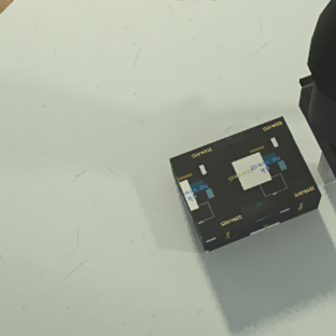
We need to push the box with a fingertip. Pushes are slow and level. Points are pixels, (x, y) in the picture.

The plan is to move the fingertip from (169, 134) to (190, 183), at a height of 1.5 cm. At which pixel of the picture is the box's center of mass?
(244, 183)

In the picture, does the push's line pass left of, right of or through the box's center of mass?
Left of it

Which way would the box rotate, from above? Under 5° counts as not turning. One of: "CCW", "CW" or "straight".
CCW
